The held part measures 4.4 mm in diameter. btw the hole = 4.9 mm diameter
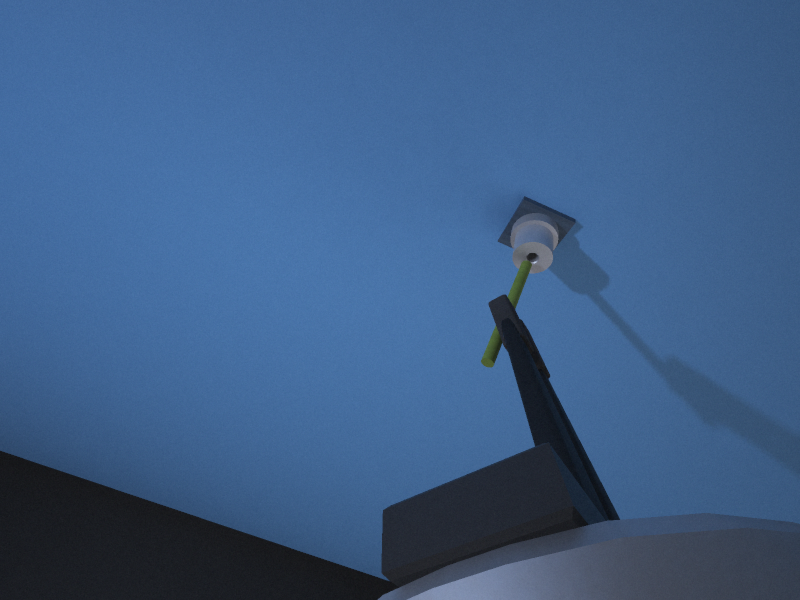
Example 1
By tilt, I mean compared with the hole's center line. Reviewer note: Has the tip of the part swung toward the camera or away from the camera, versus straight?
The tip has swung 2° away from the camera.
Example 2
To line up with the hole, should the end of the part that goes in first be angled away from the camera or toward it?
toward
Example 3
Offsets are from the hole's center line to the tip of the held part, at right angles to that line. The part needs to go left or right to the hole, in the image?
Right
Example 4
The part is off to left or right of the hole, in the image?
Left
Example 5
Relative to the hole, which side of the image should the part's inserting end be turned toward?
Left
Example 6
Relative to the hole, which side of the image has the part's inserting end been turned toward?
Right
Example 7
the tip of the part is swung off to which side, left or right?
right
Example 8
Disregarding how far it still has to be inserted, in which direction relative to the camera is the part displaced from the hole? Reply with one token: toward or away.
away
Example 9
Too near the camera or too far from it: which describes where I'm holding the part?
Too far from it.
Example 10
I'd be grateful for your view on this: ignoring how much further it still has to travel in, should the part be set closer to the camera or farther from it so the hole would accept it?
closer
